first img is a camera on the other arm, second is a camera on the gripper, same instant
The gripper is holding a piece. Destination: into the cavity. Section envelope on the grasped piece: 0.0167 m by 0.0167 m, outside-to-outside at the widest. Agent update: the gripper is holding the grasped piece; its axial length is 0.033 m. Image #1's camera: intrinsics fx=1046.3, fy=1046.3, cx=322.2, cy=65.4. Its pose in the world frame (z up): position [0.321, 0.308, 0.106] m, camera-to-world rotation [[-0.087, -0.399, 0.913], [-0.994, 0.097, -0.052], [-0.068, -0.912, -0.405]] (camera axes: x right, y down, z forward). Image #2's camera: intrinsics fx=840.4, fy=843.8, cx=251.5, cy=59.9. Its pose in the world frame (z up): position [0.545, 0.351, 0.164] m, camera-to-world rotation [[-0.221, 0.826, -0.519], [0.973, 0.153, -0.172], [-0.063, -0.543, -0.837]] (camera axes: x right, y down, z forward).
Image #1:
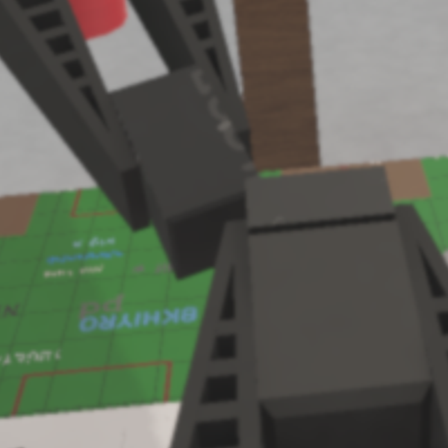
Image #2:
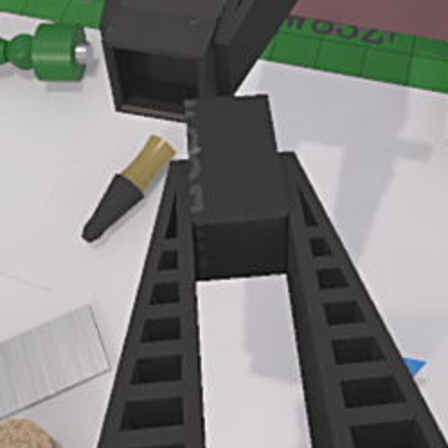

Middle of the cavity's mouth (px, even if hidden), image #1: [318, 222]
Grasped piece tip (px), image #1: [221, 236]
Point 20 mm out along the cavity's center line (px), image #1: [307, 141]
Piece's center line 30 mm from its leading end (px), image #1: [162, 117]
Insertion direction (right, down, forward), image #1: [0.10, 0.58, -0.81]
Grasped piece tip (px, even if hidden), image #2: [227, 125]
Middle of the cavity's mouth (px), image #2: [157, 85]
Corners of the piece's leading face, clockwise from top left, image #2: [188, 99], [264, 94], [264, 149], [192, 155]
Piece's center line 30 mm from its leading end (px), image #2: [240, 238]
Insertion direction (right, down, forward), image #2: [0.23, -0.69, 0.68]
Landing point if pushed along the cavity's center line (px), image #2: [231, 112]
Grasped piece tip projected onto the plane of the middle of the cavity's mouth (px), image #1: [221, 252]
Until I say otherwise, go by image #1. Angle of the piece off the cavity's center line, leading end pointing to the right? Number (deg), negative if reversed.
19
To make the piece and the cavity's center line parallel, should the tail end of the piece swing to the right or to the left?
Right
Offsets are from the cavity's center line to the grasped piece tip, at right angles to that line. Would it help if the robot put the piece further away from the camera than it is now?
No
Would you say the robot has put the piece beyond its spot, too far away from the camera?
Yes
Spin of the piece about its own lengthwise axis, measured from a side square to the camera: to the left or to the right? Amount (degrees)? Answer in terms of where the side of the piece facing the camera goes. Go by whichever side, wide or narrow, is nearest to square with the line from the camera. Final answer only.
Right, 12 degrees
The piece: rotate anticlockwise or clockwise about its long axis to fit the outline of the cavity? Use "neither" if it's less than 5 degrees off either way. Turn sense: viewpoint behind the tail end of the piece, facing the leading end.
neither
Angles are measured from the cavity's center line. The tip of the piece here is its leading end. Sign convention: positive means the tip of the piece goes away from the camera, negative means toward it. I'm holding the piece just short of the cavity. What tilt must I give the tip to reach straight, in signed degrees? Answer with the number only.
-7
